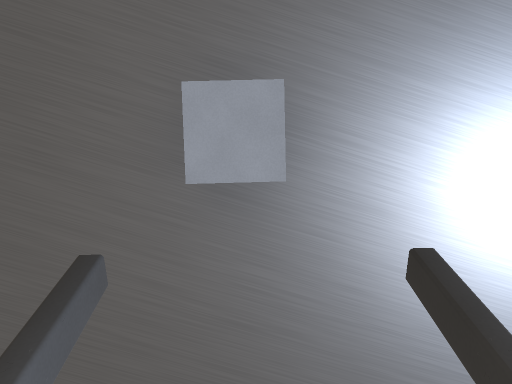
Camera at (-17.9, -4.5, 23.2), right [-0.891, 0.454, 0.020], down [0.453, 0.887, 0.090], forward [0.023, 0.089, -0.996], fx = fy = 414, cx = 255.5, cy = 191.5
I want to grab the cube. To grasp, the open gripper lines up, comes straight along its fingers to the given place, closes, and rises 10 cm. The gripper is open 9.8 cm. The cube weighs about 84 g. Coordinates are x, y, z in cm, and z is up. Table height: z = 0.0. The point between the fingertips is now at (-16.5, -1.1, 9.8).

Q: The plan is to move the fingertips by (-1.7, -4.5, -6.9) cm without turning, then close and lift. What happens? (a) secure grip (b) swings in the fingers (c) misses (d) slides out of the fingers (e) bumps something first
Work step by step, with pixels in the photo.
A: Open fingertips: (140, 132) and (343, 129)
Their height above the table: 2.9 cm
Way in: clear.
The fingers overlap it by 1.9 cm from their tips.
Width at the pads: 4.4 cm
Once gripped, the pads press on it head-on.
Weight: about 84 g
Center of mass: (235, 134)
The pads can hold that.
Answer: a

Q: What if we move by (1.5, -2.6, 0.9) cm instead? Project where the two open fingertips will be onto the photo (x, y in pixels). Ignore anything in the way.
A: (9, 225) and (335, 219)

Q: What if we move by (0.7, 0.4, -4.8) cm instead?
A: (134, 253) and (353, 249)

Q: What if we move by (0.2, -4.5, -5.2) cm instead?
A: (94, 150) and (315, 147)

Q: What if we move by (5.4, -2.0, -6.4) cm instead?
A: (31, 246) and (236, 242)
